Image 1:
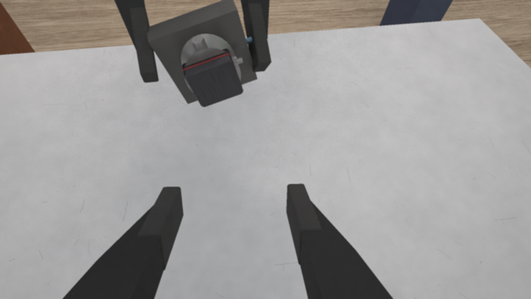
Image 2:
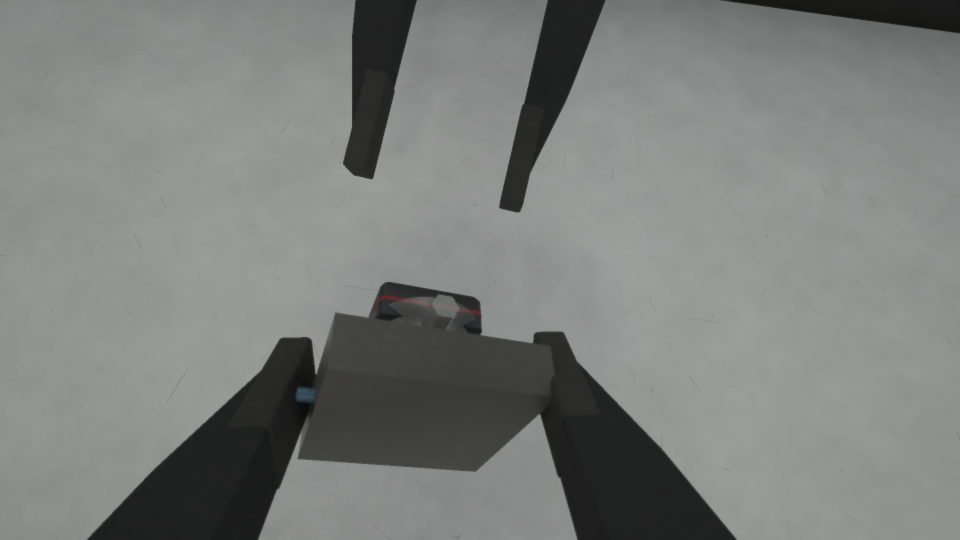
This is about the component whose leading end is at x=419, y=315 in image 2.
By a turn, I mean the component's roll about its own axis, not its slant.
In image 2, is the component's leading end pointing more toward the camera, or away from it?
away
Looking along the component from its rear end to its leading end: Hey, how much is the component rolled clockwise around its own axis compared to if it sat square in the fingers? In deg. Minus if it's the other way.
18
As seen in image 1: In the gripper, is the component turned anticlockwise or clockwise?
anticlockwise
